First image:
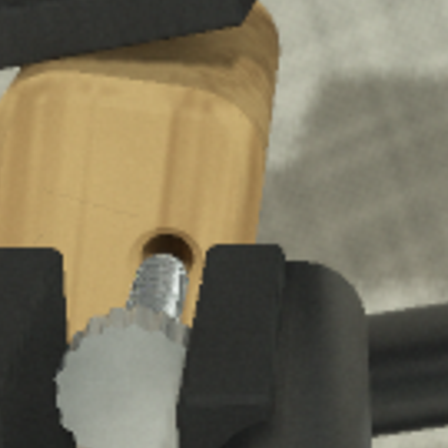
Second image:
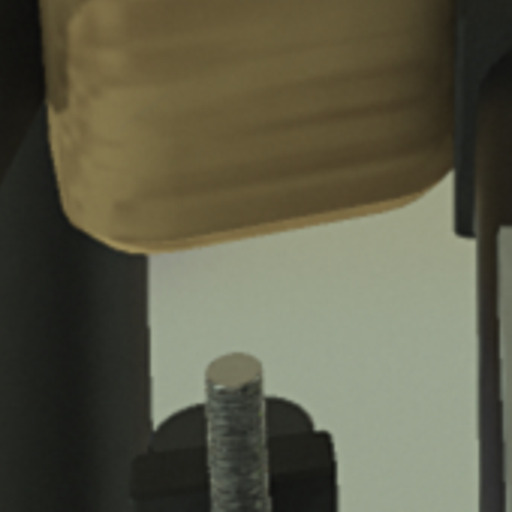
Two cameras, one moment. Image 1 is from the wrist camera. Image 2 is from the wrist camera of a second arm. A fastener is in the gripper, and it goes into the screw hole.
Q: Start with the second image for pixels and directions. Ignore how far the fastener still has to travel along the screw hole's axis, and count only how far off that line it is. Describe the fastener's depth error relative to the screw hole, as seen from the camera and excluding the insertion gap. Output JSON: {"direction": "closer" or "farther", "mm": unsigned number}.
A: {"direction": "closer", "mm": 2}
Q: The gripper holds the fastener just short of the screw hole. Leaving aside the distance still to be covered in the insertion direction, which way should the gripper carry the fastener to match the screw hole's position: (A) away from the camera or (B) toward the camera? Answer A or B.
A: A
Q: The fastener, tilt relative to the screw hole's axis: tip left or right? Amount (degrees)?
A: 0°
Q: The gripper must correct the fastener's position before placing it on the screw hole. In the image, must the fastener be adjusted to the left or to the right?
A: To the right
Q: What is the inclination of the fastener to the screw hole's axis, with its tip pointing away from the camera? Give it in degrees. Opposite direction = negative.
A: 0
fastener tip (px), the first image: (162, 278)
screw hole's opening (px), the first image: (166, 263)
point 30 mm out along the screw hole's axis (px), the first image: (129, 404)
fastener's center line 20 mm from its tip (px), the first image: (135, 378)
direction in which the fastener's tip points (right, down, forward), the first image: [-0.01, -0.28, 0.96]
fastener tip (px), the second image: (233, 368)
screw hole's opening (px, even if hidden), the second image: (282, 192)
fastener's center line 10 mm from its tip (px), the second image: (238, 471)
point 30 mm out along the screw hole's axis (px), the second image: (295, 502)
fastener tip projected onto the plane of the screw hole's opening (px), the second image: (225, 206)
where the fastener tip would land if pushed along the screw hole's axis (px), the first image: (177, 218)
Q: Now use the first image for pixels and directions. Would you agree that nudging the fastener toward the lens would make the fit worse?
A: Yes
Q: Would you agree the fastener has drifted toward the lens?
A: Yes
